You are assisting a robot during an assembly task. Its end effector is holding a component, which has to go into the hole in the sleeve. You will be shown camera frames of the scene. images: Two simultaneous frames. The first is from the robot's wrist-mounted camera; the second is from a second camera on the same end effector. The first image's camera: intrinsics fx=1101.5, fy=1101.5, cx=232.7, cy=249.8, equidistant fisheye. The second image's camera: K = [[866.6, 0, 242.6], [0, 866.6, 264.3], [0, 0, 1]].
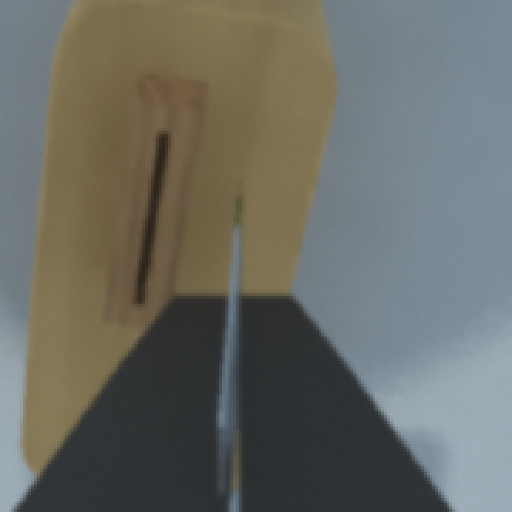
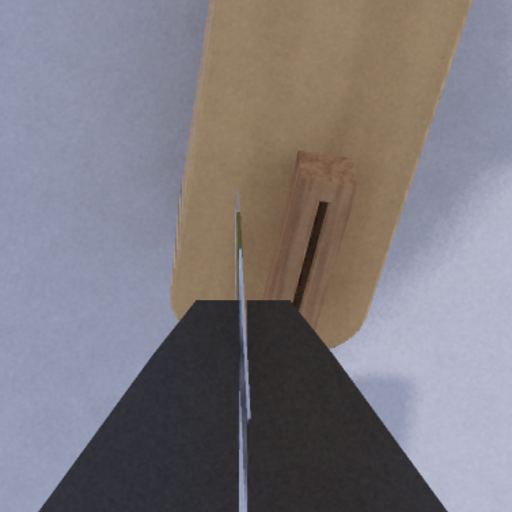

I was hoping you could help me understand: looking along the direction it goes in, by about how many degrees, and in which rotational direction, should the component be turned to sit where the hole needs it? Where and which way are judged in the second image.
10° clockwise

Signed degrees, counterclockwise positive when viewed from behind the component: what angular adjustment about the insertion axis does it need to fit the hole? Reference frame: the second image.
-10

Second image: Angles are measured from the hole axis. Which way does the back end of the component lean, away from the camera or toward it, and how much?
Away from the camera, 7 degrees.

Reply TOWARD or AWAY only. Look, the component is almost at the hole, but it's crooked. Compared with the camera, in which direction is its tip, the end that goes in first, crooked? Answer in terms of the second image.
TOWARD

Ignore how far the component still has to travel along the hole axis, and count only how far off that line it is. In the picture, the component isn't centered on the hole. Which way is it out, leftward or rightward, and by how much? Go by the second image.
Leftward, 8 mm

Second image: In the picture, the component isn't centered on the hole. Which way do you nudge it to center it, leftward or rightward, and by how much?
Rightward, 8 mm

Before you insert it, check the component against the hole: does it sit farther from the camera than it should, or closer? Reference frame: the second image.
Closer

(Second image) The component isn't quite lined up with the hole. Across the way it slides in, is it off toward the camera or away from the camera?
toward

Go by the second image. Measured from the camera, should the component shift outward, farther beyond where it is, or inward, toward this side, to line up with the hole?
Outward
